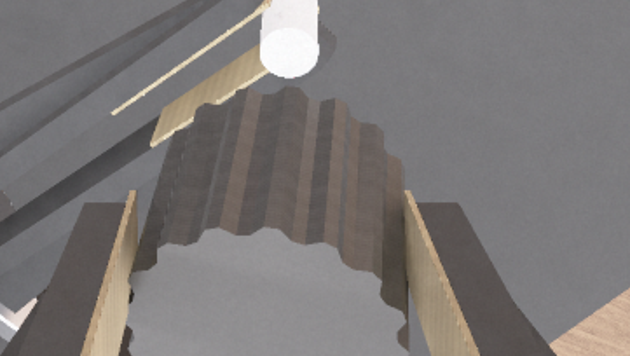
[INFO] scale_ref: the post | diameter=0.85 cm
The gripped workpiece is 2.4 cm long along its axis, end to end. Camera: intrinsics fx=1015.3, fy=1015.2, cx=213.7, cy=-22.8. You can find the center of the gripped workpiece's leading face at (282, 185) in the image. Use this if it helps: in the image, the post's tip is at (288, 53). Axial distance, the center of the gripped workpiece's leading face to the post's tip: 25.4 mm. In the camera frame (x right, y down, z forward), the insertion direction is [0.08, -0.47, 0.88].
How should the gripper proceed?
Swing the gripped workpiece's back end 4° right, pivoting on its leading end. Shift the gripped workpiece 3.5 mm towards the camera. Then guide it straight on.

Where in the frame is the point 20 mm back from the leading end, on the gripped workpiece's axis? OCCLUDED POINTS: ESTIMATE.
(265, 309)

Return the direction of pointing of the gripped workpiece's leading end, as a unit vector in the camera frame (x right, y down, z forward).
[0.15, -0.49, 0.86]

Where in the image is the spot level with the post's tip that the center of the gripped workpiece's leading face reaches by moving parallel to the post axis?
(286, 73)

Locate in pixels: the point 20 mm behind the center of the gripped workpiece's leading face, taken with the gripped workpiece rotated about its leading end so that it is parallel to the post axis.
(279, 306)
